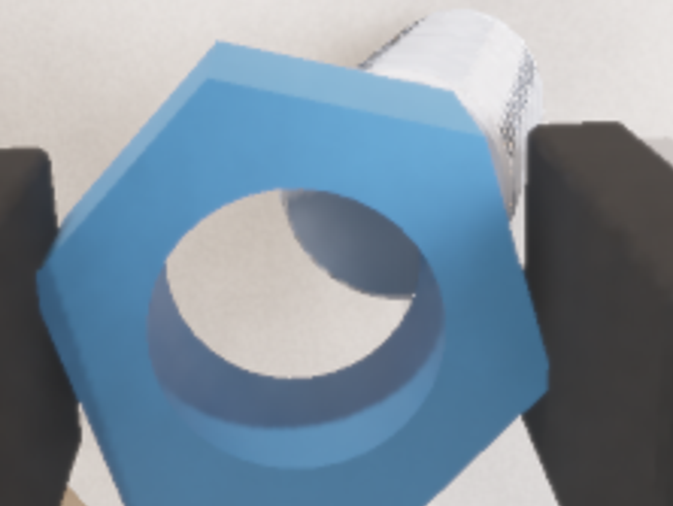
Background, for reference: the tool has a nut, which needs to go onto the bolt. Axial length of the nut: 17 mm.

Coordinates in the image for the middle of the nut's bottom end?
(293, 260)
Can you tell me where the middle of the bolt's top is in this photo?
(393, 189)
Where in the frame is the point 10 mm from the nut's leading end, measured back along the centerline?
(295, 300)
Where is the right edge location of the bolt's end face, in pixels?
(505, 195)
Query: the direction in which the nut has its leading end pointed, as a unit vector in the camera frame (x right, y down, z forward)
[-0.03, -0.36, 0.93]
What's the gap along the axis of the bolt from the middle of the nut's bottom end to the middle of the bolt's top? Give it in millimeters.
4 mm
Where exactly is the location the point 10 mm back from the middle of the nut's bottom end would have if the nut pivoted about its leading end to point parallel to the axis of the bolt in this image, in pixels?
(263, 297)
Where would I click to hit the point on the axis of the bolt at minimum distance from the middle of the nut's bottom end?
(384, 202)
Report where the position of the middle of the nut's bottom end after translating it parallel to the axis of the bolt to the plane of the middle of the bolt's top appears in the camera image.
(305, 245)
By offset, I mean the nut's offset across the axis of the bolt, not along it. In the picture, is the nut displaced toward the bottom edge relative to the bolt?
Yes
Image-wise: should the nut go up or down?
Up
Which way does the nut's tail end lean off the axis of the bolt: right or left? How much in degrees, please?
14 deg right
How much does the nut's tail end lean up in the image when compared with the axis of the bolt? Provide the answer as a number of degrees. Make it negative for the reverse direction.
-1
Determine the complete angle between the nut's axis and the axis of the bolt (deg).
14
